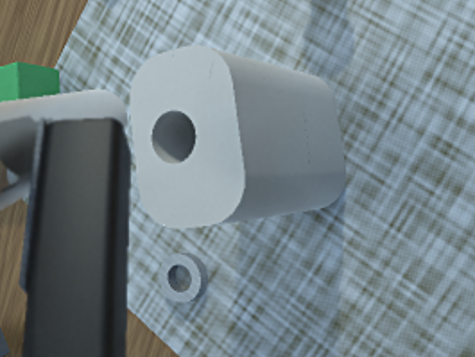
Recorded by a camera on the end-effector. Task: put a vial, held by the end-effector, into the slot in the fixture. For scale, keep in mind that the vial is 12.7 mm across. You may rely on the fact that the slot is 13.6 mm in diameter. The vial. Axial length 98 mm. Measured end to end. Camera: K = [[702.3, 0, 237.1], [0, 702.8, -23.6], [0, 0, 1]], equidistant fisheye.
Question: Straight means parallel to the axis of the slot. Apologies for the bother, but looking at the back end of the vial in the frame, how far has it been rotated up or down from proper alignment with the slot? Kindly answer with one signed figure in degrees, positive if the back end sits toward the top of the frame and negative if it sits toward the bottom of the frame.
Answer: -5°

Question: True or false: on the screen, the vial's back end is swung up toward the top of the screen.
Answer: False

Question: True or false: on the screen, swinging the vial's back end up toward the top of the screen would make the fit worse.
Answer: False

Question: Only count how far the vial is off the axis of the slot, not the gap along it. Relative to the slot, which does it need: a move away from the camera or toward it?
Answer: toward

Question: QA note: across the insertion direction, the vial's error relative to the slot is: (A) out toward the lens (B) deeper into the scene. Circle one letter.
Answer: B

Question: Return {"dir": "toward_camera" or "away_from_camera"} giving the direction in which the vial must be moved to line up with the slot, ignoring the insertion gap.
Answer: {"dir": "toward_camera"}

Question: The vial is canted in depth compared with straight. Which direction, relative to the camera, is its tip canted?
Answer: Away from the camera

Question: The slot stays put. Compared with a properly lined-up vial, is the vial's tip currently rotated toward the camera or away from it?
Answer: The tip is rotated 31° away from the camera.

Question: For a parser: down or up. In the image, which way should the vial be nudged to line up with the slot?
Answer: down

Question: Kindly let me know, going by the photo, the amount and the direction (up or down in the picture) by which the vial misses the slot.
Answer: Up, 3.0 mm

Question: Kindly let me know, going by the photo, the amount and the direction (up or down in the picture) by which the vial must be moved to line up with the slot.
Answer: Down, 3.0 mm
